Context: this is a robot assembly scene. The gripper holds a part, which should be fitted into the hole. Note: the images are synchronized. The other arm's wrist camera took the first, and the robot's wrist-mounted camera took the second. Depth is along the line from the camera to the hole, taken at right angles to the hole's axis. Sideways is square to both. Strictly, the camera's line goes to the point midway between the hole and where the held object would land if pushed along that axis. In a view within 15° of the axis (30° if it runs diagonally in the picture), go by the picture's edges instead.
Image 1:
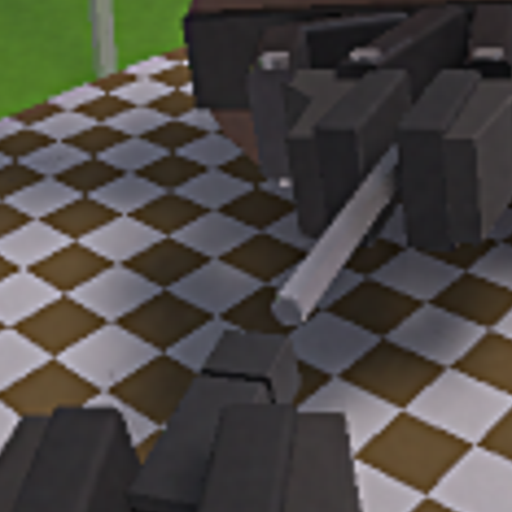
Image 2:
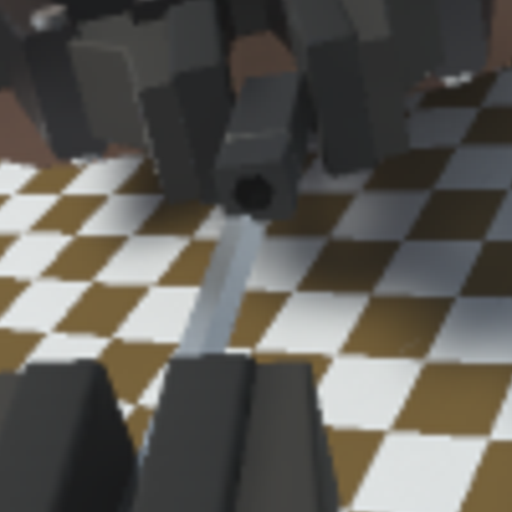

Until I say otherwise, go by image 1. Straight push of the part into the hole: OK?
No. Tilt the part's back end 5 degrees to the left, pivoting on its leading end. Twist it 4 degrees clockwise, as seen from its back end. Then push it straight in.
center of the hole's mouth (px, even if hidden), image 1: (262, 358)
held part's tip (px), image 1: (287, 312)
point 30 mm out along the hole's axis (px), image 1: (346, 207)
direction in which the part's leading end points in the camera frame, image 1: [-0.30, 0.48, -0.82]
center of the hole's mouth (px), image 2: (253, 193)
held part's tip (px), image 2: (243, 231)
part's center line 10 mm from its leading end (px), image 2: (221, 293)
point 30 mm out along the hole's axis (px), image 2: (208, 374)
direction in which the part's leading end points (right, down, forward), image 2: [0.08, -0.48, 0.87]
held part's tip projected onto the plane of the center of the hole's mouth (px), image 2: (253, 192)
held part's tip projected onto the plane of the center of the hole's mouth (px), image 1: (262, 357)
